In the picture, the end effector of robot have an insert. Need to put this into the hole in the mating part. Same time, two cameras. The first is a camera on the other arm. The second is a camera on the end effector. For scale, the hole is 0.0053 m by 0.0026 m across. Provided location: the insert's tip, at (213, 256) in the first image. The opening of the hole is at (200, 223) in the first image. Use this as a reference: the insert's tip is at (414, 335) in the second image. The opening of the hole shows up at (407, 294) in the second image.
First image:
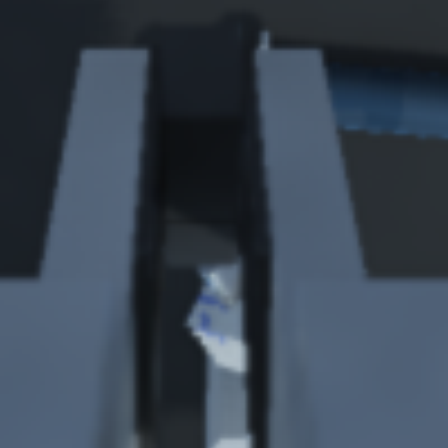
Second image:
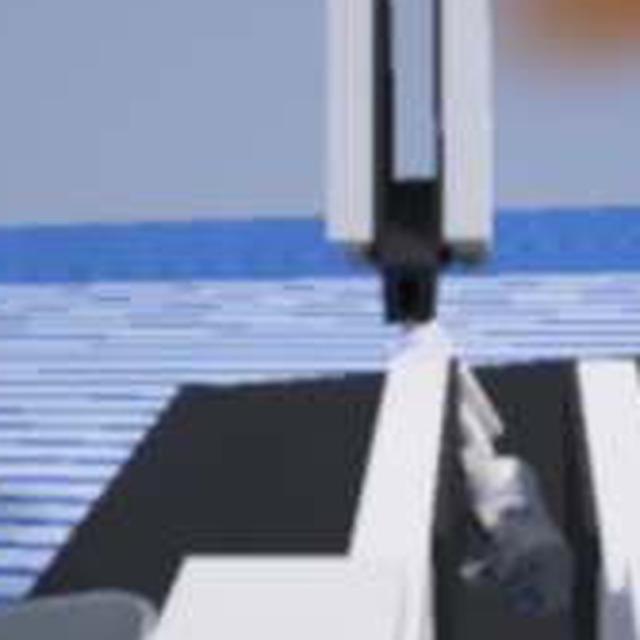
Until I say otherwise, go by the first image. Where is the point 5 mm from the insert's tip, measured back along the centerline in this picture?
(226, 277)

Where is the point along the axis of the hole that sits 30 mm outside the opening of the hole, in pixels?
(200, 344)

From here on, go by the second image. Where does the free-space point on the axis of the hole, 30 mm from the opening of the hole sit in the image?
(392, 417)

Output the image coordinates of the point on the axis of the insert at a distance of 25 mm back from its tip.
(468, 437)

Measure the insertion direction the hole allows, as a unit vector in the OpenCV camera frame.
[0.02, -0.54, 0.84]

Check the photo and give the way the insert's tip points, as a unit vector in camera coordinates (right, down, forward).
[-0.28, -0.50, 0.82]

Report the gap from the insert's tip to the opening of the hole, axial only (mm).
9.2

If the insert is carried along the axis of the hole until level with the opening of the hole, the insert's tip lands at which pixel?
(418, 301)

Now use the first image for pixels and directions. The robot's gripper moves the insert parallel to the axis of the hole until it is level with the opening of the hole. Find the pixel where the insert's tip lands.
(214, 215)

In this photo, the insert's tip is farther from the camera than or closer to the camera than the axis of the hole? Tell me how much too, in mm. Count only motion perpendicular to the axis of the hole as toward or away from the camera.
1.0 mm farther

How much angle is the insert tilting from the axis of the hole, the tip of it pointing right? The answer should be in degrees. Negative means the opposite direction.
-17

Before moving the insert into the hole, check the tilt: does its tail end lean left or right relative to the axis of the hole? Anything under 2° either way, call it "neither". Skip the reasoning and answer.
Right

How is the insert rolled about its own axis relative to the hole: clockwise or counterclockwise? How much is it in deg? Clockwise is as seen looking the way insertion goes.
25° counterclockwise

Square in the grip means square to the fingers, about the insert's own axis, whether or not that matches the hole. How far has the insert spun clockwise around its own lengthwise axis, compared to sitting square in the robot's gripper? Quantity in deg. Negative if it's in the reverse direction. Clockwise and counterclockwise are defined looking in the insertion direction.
-25
